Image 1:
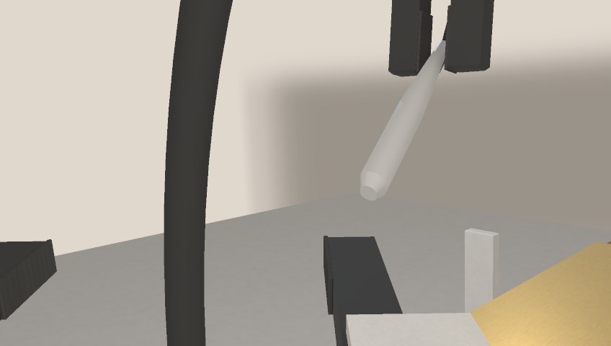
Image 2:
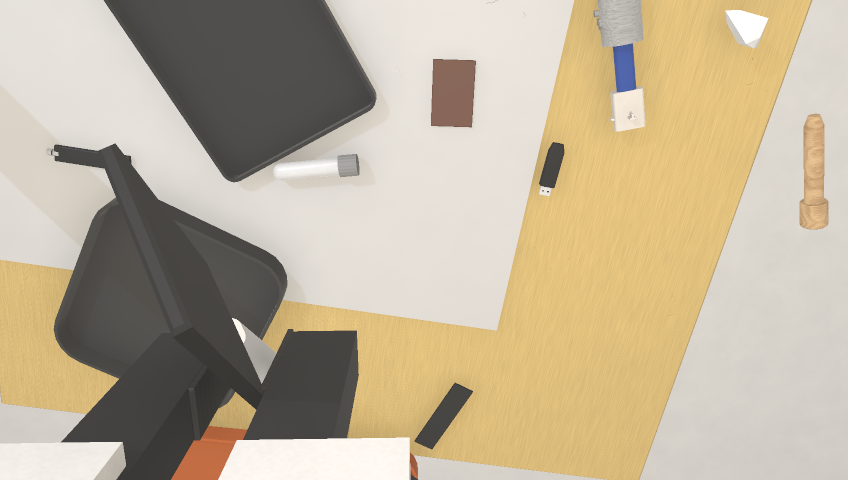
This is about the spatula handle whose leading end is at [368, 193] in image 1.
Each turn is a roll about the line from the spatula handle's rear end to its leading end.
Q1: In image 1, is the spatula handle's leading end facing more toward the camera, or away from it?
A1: toward
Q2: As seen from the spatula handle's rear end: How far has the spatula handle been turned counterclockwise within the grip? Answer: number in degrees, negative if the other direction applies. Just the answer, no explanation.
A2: 29
